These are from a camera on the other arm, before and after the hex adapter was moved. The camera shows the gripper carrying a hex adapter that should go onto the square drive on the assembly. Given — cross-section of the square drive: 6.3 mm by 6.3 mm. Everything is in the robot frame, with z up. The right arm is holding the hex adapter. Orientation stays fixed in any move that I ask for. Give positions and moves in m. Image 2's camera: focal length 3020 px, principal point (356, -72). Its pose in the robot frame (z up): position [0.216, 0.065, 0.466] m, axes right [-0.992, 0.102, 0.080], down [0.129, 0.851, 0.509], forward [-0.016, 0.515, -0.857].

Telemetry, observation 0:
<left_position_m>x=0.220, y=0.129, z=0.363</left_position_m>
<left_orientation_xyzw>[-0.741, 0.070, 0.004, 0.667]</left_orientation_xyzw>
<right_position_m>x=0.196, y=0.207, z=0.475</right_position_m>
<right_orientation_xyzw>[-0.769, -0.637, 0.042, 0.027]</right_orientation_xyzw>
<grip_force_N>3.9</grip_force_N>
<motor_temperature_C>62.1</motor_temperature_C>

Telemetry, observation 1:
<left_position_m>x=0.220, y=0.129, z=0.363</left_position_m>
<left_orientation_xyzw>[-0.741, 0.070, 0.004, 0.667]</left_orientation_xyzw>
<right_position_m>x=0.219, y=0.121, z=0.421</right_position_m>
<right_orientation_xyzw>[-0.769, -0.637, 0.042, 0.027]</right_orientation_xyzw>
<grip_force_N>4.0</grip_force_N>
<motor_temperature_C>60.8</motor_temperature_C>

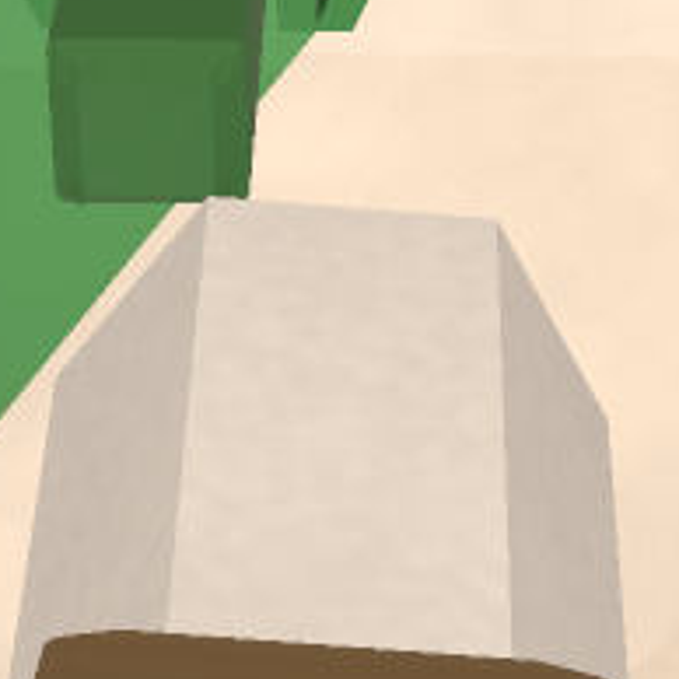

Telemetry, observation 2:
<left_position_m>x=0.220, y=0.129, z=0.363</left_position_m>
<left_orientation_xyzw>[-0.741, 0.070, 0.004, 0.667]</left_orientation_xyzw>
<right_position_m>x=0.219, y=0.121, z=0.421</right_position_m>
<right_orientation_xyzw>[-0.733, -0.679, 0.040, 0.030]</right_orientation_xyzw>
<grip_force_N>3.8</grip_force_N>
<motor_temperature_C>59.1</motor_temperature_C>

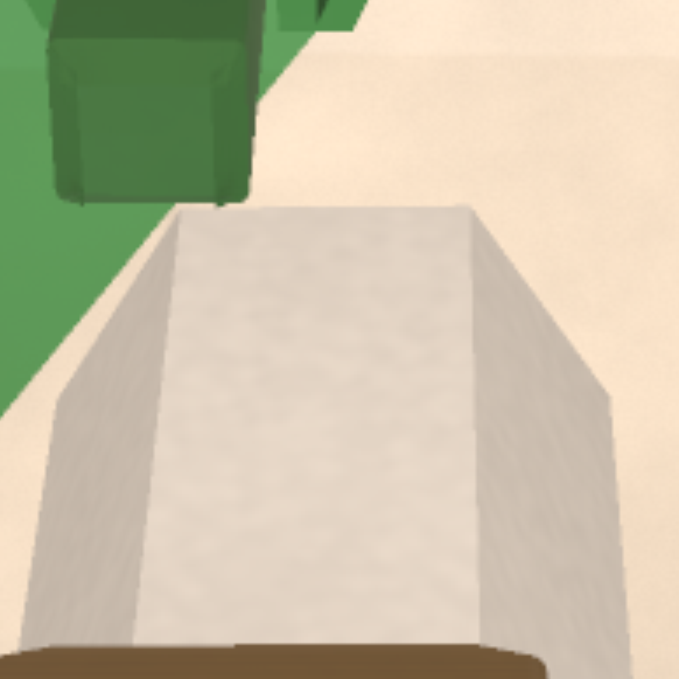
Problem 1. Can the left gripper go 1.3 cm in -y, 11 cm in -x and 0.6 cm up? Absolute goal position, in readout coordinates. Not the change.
x=0.110, y=0.116, z=0.369

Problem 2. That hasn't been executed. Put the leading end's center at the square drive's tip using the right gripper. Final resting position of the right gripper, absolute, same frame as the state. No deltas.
x=0.224, y=0.120, z=0.409
